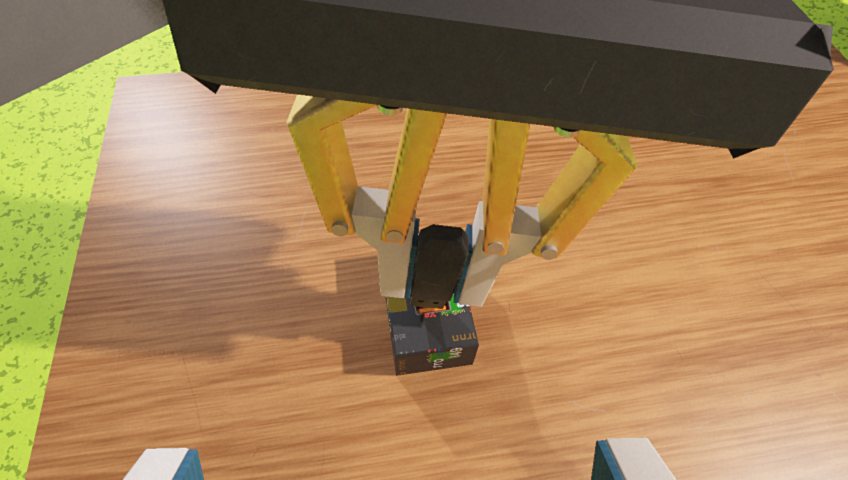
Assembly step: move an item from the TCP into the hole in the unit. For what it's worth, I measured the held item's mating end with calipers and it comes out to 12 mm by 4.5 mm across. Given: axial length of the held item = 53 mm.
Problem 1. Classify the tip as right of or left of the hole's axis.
Left
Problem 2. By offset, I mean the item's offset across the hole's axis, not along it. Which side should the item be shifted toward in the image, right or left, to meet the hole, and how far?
Right, 2.0 mm
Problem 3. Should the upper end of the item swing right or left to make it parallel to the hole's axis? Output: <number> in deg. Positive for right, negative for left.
-4
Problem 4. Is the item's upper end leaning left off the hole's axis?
No
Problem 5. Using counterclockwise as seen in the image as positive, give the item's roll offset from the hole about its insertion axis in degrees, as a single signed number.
-13
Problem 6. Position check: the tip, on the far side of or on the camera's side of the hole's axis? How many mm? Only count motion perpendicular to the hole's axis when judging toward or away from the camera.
Far side, 0.1 mm
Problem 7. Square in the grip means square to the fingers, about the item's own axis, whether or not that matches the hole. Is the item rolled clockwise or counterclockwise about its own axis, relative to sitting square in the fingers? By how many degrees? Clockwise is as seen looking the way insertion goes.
0°
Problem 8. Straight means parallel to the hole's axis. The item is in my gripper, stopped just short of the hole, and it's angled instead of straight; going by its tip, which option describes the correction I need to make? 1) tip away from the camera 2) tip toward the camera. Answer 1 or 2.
2
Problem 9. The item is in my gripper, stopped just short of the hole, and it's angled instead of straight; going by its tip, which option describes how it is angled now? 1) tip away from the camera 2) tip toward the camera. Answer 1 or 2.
1
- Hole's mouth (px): [432, 306]
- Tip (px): [427, 301]
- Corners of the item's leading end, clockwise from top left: [411, 294], [444, 297], [443, 309], [410, 305]
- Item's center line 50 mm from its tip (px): [445, 237]
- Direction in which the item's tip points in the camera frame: [-0.09, 0.46, 0.88]
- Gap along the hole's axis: 2.7 mm
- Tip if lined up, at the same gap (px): [432, 302]
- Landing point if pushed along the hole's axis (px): [427, 305]
